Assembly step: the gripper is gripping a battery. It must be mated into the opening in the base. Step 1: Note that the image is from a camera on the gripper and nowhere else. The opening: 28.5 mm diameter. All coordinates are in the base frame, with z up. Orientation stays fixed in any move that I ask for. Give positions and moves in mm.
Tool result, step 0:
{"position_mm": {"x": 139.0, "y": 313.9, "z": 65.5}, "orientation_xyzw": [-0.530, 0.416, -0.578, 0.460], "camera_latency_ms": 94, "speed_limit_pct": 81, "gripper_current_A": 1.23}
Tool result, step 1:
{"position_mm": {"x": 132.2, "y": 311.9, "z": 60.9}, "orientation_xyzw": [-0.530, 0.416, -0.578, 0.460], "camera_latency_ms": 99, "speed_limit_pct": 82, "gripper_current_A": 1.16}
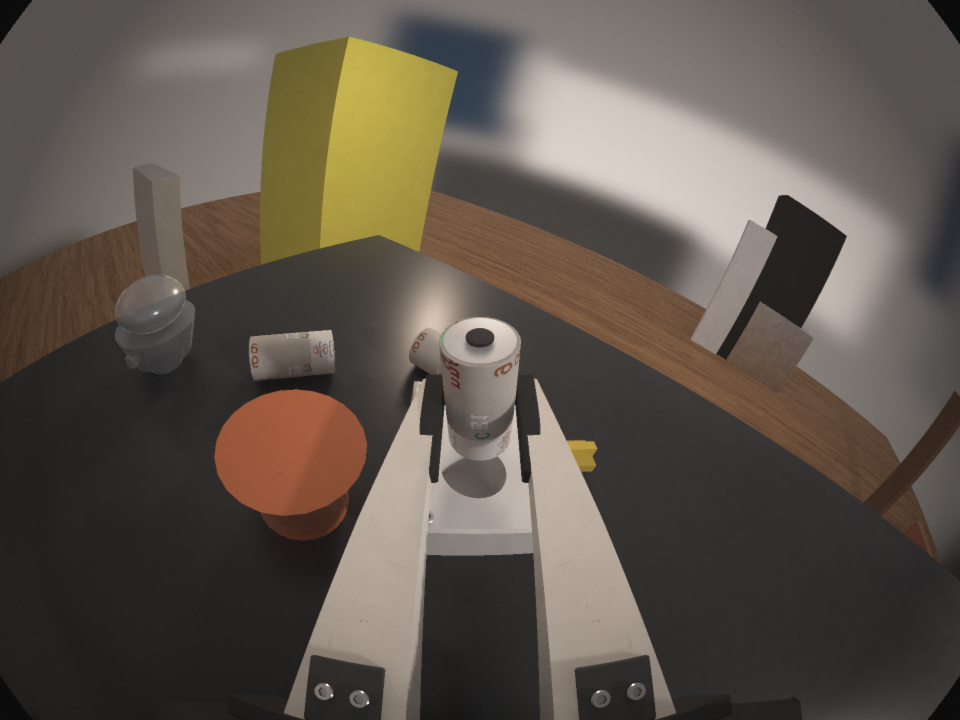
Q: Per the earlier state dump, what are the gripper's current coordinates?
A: {"x": 132.2, "y": 311.9, "z": 60.9}
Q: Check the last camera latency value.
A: 99 ms
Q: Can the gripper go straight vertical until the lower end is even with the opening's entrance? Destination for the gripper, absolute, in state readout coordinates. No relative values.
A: {"x": 132.2, "y": 311.9, "z": 47.7}
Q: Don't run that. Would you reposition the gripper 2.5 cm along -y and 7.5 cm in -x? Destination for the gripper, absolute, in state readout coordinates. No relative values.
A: {"x": 57.2, "y": 286.9, "z": 60.9}
